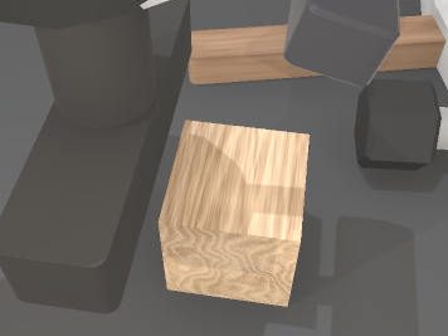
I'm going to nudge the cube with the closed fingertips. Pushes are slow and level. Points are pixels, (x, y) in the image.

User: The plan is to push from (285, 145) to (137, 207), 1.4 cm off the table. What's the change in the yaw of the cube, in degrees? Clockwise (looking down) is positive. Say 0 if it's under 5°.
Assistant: -34
